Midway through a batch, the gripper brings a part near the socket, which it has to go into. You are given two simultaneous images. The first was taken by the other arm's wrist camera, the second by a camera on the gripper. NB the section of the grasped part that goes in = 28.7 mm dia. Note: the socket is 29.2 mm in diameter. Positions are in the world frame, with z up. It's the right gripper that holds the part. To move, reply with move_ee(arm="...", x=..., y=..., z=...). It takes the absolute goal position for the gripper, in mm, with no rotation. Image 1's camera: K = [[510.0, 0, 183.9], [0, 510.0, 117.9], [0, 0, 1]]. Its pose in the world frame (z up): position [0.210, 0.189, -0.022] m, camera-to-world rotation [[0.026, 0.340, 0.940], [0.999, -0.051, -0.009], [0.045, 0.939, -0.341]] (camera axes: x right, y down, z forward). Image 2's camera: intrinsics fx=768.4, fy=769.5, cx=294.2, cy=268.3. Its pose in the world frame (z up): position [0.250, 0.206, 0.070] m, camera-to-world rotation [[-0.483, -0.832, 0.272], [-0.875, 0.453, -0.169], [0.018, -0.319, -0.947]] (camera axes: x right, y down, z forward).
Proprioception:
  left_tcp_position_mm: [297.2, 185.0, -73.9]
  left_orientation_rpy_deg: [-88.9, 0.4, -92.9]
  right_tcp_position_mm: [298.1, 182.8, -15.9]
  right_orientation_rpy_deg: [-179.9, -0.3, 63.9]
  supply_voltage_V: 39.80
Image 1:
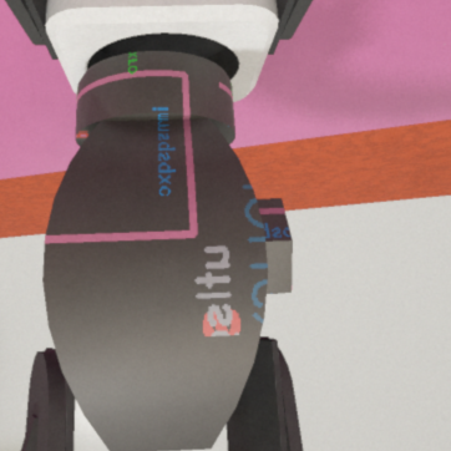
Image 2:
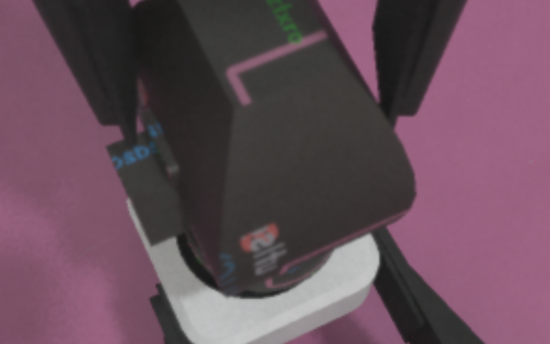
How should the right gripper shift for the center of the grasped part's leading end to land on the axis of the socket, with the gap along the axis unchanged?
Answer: move_ee(arm="right", x=299.4, y=184.4, z=-15.9)
